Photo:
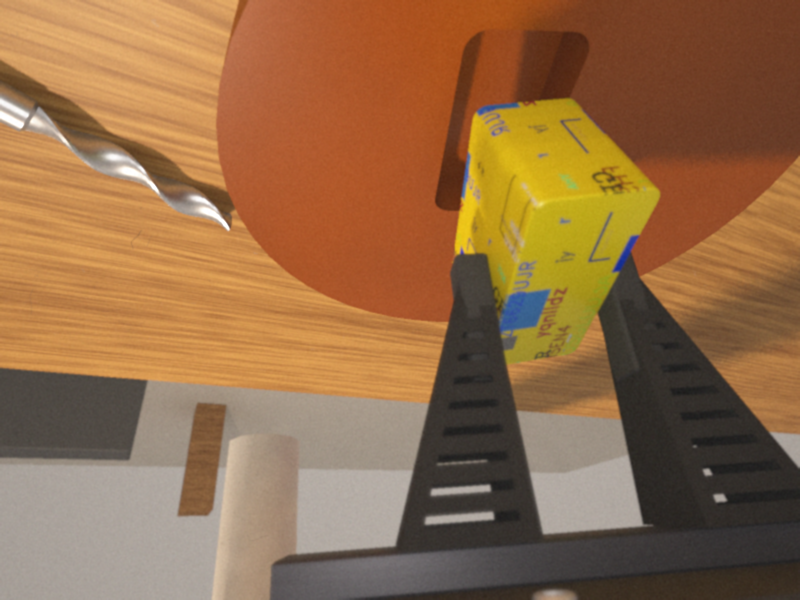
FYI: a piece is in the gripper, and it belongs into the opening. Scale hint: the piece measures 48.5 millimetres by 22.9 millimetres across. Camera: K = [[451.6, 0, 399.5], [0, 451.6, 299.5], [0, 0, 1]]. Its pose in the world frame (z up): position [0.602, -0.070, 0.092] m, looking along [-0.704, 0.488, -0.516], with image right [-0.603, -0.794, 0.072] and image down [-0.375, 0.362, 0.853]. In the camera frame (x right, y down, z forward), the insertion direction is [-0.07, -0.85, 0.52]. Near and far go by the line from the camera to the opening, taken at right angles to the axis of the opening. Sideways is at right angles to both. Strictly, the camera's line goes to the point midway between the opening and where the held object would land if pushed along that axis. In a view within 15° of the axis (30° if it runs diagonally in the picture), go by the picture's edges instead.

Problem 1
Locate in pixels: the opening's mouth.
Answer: [499, 138]

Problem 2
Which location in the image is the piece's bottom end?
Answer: [505, 198]

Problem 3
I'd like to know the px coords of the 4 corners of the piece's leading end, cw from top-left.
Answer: [474, 105], [580, 96], [527, 263], [450, 273]

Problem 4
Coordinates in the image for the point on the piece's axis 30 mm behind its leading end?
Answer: [556, 288]

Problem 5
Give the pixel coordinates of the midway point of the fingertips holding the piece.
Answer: [537, 260]

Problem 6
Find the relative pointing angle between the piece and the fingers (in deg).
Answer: 17°

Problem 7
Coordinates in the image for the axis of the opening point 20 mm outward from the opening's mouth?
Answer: [516, 196]

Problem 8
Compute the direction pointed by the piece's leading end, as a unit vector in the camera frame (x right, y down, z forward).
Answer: [-0.19, -0.75, 0.64]

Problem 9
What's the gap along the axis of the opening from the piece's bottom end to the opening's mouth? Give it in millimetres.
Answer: 15.3 mm

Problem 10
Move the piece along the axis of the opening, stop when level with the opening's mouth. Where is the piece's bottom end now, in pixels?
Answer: [494, 155]

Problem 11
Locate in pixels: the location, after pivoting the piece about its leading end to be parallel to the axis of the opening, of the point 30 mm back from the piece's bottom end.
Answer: [533, 304]

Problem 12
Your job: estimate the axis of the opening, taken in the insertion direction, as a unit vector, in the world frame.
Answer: [0.00, 0.00, -1.00]

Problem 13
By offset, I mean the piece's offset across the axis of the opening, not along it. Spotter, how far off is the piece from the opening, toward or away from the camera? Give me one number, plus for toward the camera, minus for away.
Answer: -4.9 mm

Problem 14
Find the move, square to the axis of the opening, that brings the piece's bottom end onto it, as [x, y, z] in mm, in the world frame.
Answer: [4.1, -3.7, 0.0]

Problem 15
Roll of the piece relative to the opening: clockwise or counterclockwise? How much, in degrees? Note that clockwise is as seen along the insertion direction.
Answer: counterclockwise, 2°

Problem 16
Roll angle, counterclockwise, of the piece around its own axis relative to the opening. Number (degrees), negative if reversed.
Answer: 2

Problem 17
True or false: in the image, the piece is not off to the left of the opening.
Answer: False

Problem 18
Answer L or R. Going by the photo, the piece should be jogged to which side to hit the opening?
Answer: R

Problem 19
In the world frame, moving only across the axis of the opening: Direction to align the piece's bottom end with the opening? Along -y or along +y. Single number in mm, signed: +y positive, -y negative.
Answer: -3.7

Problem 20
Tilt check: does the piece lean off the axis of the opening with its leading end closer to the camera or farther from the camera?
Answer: farther

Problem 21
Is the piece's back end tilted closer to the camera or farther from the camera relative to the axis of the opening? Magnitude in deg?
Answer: closer, 6°

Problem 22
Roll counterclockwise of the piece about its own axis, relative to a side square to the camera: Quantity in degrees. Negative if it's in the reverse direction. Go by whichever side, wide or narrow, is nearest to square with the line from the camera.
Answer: -33

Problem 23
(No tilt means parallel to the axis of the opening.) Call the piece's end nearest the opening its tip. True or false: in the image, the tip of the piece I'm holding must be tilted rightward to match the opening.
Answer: True

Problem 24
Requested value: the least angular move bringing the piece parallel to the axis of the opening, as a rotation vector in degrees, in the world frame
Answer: [-11, -3, 0]

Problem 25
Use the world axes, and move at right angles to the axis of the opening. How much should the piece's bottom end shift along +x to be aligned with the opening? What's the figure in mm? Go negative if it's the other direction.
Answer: 4.1
